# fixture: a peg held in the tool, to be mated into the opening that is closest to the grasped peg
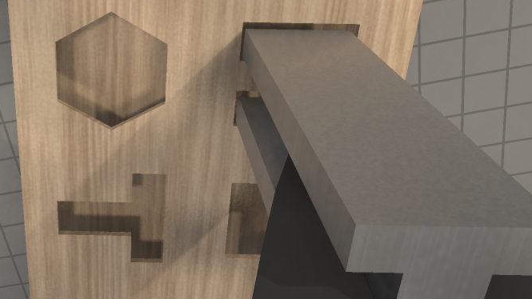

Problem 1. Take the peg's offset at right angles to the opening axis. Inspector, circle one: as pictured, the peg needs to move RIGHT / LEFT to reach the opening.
Right
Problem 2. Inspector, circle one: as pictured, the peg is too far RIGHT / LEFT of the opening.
Left
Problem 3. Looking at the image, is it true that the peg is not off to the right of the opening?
Yes
